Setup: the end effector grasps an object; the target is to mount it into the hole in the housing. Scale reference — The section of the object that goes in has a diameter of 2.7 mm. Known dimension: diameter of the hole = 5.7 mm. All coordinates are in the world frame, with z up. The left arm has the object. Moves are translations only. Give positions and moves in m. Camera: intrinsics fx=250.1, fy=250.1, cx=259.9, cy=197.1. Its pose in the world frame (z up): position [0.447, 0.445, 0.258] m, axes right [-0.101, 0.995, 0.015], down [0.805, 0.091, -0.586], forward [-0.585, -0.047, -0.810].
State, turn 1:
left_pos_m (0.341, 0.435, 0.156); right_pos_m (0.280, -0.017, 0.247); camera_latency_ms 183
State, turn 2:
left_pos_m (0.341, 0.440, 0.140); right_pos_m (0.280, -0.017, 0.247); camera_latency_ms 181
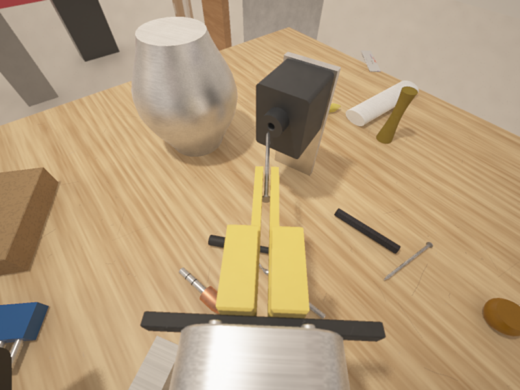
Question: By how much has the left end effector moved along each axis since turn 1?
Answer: (0.000, 0.005, -0.016)
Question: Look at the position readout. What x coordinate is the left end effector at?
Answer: 0.341
